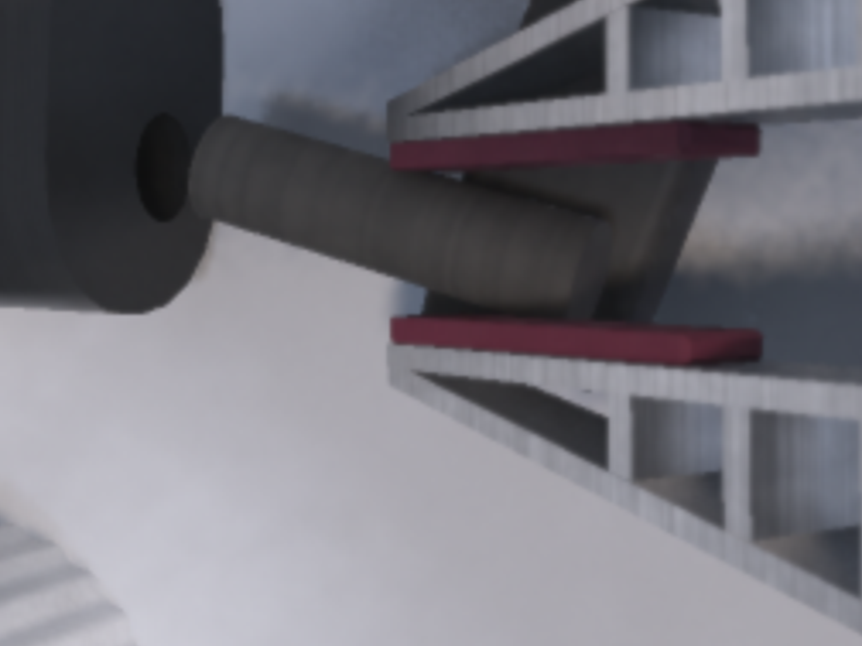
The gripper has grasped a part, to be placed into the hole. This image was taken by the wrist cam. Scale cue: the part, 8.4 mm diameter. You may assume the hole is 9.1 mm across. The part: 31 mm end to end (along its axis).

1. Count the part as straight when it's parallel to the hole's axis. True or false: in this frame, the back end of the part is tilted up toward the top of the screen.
False

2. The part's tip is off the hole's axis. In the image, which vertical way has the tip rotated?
Up

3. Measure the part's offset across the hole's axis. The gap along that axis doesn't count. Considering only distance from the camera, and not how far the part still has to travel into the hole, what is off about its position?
It is too close to the camera

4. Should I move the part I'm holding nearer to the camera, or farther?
I should move it farther.

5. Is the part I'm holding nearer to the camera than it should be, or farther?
It's nearer than it should be.
